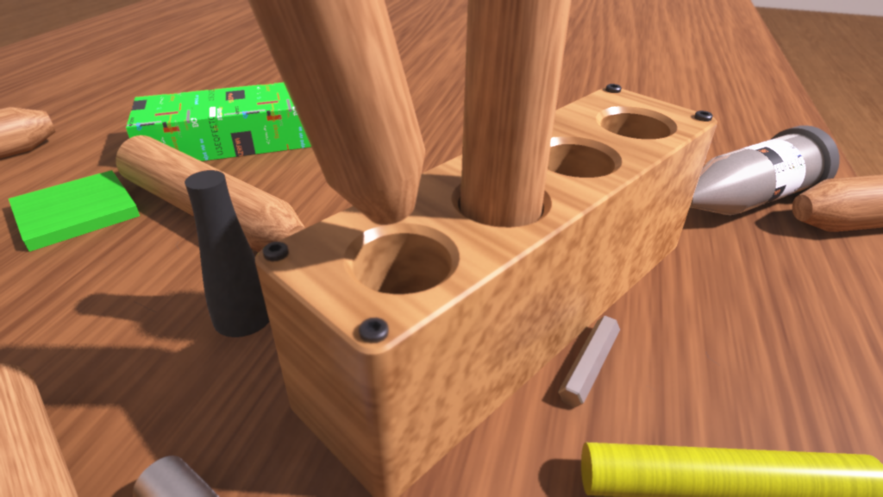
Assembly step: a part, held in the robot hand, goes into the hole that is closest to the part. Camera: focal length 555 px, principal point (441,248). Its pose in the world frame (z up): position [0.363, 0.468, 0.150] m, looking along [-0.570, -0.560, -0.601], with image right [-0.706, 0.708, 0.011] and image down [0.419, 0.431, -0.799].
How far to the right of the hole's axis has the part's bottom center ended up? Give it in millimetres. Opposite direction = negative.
-2
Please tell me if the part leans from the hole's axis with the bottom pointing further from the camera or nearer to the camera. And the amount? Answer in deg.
4° further
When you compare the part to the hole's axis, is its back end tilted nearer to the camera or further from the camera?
nearer
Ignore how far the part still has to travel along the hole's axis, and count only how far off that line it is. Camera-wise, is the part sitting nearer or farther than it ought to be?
farther
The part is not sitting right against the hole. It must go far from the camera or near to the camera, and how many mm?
Near to the camera, by 5 mm.
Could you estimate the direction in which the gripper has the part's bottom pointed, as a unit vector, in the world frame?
[-0.22, 0.09, -0.97]
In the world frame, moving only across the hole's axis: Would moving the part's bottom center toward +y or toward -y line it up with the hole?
+y
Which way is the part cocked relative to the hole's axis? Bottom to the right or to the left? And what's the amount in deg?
13° right
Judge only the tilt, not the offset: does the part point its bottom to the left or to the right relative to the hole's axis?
right
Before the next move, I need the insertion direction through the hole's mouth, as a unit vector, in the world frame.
[0.00, 0.00, -1.00]
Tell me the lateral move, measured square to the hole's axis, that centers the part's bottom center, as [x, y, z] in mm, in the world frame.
[1.7, 5.3, 0.0]
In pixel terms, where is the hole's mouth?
(401,255)
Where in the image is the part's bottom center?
(391,209)
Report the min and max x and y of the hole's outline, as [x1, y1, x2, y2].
[351, 227, 451, 288]
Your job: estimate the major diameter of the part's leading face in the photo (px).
47
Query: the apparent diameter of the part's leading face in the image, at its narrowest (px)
28
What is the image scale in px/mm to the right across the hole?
3.8
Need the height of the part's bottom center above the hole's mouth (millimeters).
11
